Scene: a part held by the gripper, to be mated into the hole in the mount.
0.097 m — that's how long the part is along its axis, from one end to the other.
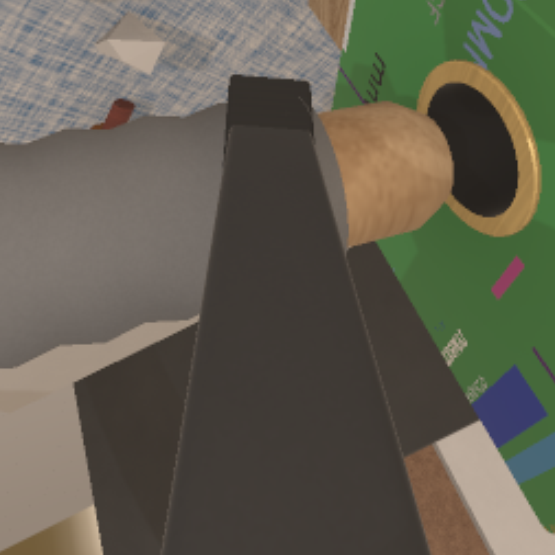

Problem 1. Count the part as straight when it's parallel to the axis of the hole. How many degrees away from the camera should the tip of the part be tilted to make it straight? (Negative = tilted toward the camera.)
-3°
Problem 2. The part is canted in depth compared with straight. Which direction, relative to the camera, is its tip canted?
Away from the camera
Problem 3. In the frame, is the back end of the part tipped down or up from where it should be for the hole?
up
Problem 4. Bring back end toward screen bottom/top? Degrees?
Toward screen bottom, 5°
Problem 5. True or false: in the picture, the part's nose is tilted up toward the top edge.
False
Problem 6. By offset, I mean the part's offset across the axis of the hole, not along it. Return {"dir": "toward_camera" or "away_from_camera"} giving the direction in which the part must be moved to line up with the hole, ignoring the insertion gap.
{"dir": "toward_camera"}
